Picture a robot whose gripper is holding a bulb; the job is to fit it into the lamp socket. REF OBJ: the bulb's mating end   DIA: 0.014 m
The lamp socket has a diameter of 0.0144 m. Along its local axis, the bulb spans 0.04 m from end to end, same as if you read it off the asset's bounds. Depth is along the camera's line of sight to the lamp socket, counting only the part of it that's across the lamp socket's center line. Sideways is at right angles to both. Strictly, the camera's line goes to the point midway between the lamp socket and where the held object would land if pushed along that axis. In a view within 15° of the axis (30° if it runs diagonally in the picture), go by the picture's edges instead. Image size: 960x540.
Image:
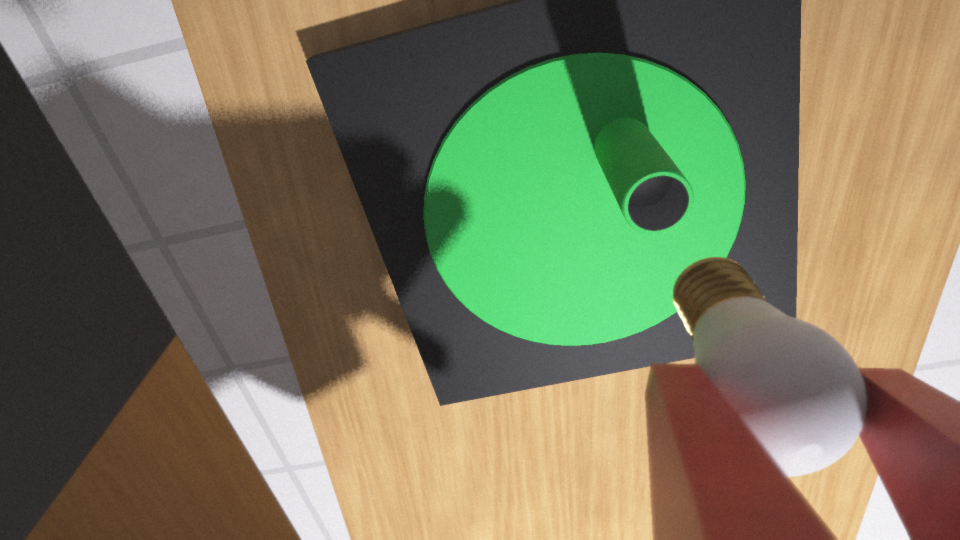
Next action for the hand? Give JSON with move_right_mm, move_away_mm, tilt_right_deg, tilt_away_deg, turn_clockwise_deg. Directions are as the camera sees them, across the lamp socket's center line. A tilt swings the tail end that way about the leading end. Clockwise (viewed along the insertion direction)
{"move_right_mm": 0.0, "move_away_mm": -0.1, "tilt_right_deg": 0, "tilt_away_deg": 0, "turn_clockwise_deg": 0}
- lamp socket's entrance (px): [658, 203]
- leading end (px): [708, 287]
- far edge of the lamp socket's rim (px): [671, 226]
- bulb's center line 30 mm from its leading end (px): [777, 399]
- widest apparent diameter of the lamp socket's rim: 63 px
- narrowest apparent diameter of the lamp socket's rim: 52 px
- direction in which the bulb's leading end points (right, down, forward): [0.01, -0.51, 0.86]
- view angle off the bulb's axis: 38°
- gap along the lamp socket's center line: 37.3 mm
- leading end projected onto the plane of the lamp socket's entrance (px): [658, 204]
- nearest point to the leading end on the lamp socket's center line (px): [708, 287]
